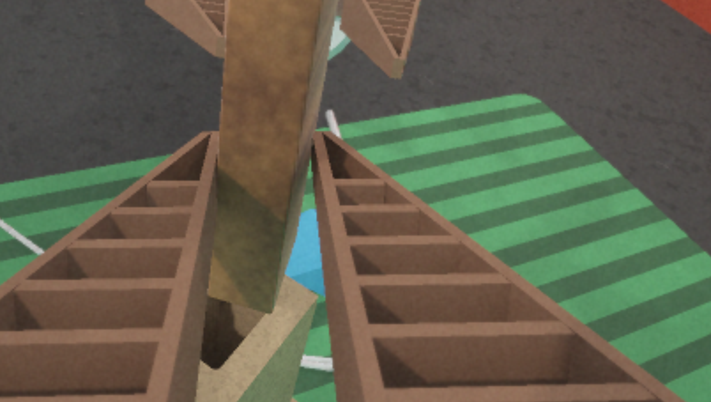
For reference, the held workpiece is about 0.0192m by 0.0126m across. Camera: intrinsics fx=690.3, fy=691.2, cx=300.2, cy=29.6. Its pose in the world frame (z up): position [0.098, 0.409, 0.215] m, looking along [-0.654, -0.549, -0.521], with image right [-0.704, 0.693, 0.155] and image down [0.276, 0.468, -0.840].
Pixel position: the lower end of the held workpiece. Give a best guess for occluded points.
(254, 266)
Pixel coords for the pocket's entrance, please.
(221, 314)
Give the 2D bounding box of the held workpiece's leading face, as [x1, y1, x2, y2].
[212, 225, 291, 312]
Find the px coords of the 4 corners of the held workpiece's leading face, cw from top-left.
(241, 225), (291, 239), (268, 312), (212, 296)
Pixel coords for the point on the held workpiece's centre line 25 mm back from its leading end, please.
(265, 177)
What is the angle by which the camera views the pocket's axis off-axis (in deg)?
36
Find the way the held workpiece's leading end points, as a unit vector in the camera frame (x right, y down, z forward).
[-0.12, 0.82, 0.56]
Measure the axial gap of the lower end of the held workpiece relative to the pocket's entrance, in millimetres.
11.1
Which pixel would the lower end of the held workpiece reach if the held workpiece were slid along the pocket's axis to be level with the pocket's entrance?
(247, 302)
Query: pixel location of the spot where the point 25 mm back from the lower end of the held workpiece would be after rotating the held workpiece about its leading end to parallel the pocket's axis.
(270, 173)
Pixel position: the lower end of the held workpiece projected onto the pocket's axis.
(227, 278)
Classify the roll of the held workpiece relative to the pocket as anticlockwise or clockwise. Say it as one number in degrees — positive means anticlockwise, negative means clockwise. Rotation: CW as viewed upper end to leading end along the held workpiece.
19
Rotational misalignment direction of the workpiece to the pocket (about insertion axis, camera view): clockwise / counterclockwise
counterclockwise
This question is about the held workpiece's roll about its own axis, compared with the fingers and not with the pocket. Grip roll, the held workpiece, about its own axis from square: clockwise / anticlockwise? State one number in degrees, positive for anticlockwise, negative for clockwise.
-16
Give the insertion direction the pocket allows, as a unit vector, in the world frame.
[0.00, 0.00, -1.00]
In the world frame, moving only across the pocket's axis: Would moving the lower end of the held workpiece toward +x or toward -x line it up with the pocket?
+x
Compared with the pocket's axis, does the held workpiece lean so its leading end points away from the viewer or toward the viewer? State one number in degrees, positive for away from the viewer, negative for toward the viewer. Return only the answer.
3
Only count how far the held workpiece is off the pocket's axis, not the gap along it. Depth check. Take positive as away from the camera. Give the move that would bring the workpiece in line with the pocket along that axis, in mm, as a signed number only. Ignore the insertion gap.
-3.7
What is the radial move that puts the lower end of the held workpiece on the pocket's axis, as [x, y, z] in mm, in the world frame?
[5.9, -1.0, 0.0]
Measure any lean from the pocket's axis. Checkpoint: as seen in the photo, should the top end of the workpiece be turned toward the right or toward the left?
right
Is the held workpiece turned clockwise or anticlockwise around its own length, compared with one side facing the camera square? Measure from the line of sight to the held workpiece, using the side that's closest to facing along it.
clockwise
